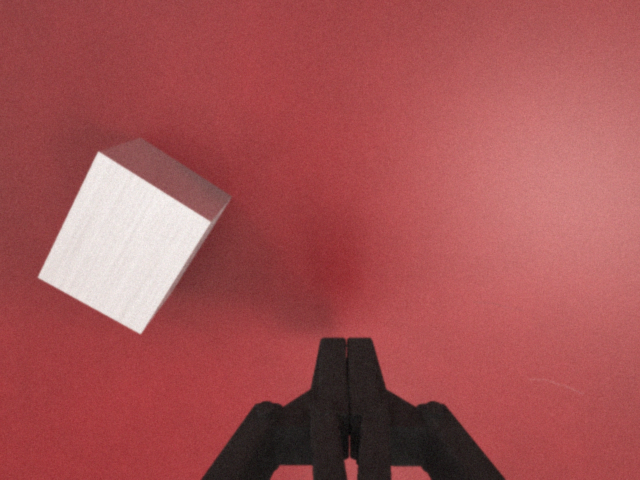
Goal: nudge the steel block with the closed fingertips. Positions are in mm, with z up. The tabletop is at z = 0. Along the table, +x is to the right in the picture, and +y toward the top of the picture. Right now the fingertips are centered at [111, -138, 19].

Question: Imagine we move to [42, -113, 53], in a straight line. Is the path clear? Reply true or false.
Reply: true

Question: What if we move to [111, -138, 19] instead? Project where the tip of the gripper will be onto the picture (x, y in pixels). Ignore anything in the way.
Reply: [348, 357]

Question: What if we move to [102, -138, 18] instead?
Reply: [321, 356]

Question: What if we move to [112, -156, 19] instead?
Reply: [348, 400]
